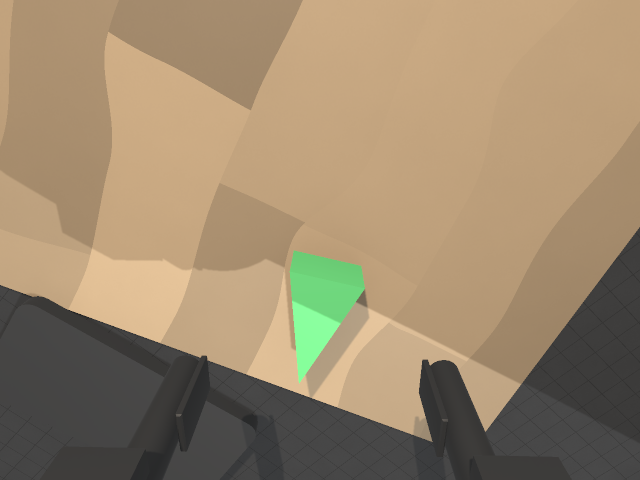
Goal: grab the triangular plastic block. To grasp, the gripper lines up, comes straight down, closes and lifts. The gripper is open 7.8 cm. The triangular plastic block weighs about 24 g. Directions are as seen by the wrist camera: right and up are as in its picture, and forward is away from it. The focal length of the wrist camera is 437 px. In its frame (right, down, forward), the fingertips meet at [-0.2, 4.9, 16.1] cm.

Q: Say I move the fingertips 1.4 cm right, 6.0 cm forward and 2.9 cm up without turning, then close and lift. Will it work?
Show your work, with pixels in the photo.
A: Open fingertips: [267, 279] and [421, 281]
Their height above the table: 0.4 cm
Way in: clear.
The fingers overlap it by 2.1 cm from their tips.
Width at the pads: 3.4 cm
Once gripped, the pads press on it head-on.
Weight: about 24 g
Center of mass: [317, 303], 1.1 cm horizontally from the middle of where it's gripped
The pads can hold that.
Answer: Yes.

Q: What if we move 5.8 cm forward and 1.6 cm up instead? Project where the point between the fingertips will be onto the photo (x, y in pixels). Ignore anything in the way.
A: [315, 305]

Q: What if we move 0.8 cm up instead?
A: [314, 351]
